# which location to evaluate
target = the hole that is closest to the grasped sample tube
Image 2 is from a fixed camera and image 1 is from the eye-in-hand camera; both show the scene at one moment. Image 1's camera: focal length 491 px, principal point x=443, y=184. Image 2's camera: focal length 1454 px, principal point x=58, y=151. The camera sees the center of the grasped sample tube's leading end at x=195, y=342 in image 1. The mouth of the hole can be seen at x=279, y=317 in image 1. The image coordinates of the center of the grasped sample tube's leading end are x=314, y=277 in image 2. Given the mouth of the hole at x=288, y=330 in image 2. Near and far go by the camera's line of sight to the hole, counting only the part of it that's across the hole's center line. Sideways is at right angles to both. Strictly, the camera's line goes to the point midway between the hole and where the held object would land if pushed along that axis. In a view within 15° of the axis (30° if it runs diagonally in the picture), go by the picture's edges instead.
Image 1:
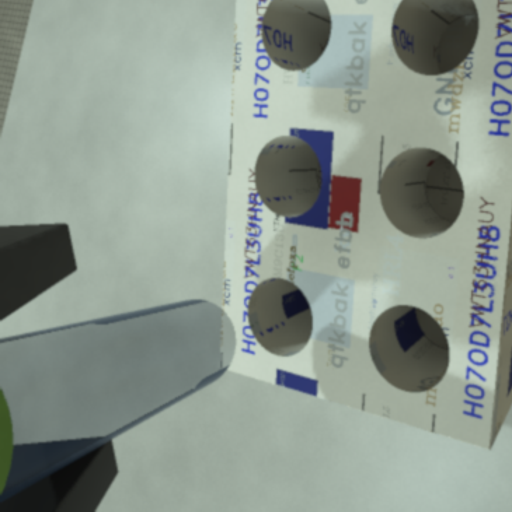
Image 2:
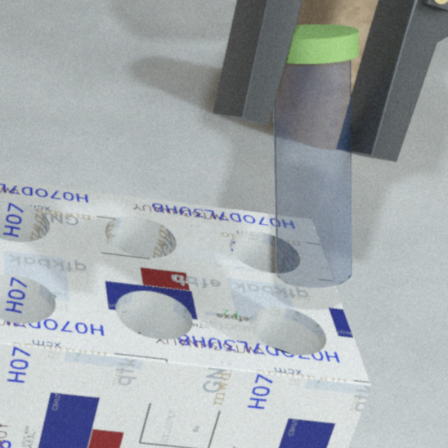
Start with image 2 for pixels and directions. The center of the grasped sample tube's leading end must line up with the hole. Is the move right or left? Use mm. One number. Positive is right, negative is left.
-2.1

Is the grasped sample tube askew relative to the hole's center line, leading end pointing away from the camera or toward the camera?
Toward

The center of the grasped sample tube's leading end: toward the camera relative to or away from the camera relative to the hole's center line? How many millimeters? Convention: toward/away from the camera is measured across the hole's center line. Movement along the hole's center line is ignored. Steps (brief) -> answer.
Image 2: leading end at x=314, y=277, hole at x=288, y=330
Image 1: leading end at x=195, y=342, hole at x=279, y=317
Let g be the gap along the axis, d the offset away from image 2's camera, and s the offset to the right in image 2
s ≈ 2.1 mm
In image 2 it looks 15.4 mm out along the axis: 0.83 g + 0.56 d = 15.4
In image 1 it looks 18.3 mm out along the axis: 0.67 g - 0.45 d + 0.59 s = 18.3
Solving: g = 22.0 mm, d = -5.1 mm
Answer: 5.1 mm toward

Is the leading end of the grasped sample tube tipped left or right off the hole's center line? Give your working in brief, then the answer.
Leading end at x=314, y=277
50 mm back along its center line: x=312, y=89
If it were straight, that would be at x=367, y=112
The difference has a component of 60.7 px left
At about 4.06 px/mm, that's 60.7 / 4.06 = 15.0 mm
Its rear end leans asin(15.0 / 50) = 17° that way, so its leading end points right
Answer: Right
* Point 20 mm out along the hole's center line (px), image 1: x=220, y=344
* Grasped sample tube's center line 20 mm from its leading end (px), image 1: x=138, y=363
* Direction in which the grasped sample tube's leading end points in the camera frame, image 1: [0.03, 0.12, 0.99]
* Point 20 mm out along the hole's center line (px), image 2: x=307, y=271
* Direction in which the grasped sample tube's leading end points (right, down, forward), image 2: [0.05, 0.97, 0.23]
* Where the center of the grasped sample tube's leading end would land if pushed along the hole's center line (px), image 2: x=292, y=342
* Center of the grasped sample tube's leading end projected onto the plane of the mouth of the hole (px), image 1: x=262, y=313
